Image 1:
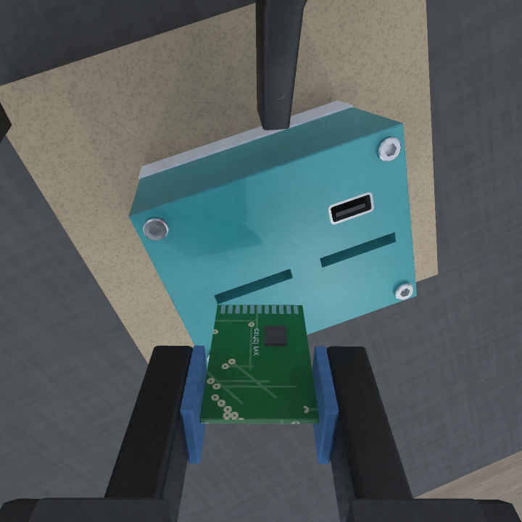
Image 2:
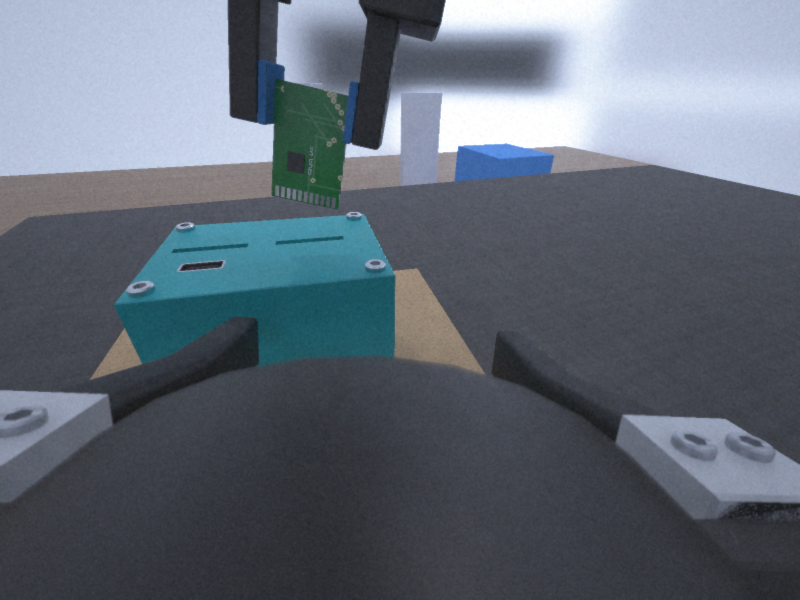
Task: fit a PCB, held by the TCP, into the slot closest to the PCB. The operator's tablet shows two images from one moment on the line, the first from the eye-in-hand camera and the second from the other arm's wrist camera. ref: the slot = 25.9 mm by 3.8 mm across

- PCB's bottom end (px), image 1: [260, 306]
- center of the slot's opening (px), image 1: [253, 286]
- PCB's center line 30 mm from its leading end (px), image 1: [259, 395]
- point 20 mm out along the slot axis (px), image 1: [266, 325]
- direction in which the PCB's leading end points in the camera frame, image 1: [0.00, -0.52, 0.85]
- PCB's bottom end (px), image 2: [305, 202]
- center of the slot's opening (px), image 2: [310, 240]
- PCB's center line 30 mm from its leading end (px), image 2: [312, 109]
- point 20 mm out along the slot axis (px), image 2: [303, 188]
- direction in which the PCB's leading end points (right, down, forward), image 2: [-0.20, 0.86, 0.47]
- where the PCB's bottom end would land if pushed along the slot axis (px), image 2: [310, 243]
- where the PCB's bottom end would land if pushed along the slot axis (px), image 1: [250, 277]
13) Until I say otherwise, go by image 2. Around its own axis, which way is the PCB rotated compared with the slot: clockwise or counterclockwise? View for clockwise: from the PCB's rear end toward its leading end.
clockwise
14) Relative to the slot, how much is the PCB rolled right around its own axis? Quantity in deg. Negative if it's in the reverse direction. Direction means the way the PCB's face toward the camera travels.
-16
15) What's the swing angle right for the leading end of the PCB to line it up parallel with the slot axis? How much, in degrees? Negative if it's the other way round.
+11
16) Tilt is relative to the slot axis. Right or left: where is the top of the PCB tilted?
right
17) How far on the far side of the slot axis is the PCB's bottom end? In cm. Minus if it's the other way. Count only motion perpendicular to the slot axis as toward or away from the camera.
-0.4
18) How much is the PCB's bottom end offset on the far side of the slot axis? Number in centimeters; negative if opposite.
-0.4
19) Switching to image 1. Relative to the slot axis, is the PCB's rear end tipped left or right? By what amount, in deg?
left, 11°
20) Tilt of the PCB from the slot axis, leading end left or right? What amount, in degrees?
right, 11°
